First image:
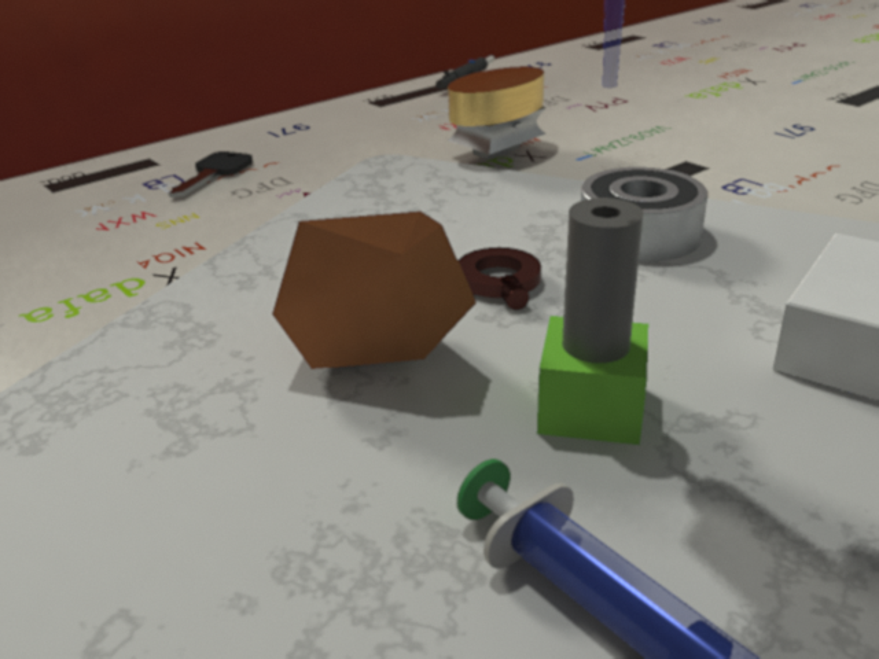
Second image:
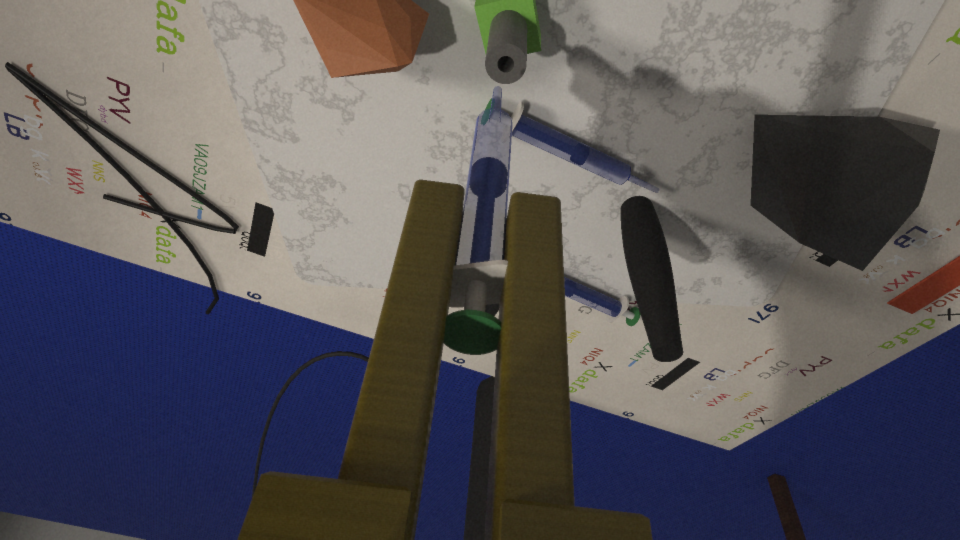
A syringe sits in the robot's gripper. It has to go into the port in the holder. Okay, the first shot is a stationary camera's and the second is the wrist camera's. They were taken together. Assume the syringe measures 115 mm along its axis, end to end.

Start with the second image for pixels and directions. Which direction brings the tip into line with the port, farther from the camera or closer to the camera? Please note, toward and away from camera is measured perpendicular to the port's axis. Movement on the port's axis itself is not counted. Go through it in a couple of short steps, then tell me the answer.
The second image: tip at (497, 90), port at (505, 64)
The first image: tip at (609, 86), port at (605, 212)
Let g be the gap along the axis, d the offset away from the second image's camera, and s the offset to the right in the second image
s ≈ -2.2 mm
In the second image it looks 9.2 mm out along the axis: 0.41 g + 0.91 d + 0.01 s = 9.2
In the first image it looks 27.7 mm out along the axis: 0.92 g - 0.37 d - 0.12 s = 27.7
Solving: g = 28.7 mm, d = -2.8 mm
Answer: Farther

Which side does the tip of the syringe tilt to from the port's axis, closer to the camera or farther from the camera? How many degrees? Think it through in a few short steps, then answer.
If it were straight, the syringe would be seen about 27° from end-on
It's seen about 28° from end-on
Its tail end leans 28 - 27 = 1° farther from the camera, so its tip points closer to the camera
Answer: 1° closer

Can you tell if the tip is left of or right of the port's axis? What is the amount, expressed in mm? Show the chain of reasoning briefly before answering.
Tip at (497, 90), port at (505, 64)
Gap along the axis ≈ 28.7 mm
Pushed straight in, it lands at (501, 57)
Its miss has a component of 5.4 px left
Scale that way ≈ 2.41 px/mm
Offset = 5.4 / 2.41 = 2.2 mm
Answer: 2.2 mm left

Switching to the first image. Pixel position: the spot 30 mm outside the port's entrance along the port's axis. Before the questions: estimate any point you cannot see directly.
(615, 84)

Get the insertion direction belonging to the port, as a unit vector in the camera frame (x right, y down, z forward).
[0.03, 0.86, 0.52]

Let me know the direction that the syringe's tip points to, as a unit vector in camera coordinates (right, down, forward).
[0.04, 0.85, 0.53]

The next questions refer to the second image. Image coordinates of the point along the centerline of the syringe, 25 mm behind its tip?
(494, 125)

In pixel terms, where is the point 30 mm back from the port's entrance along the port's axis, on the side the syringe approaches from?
(502, 99)

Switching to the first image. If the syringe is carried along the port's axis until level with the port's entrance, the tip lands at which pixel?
(600, 206)

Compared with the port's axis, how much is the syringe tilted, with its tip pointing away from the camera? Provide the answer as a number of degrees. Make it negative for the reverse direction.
1
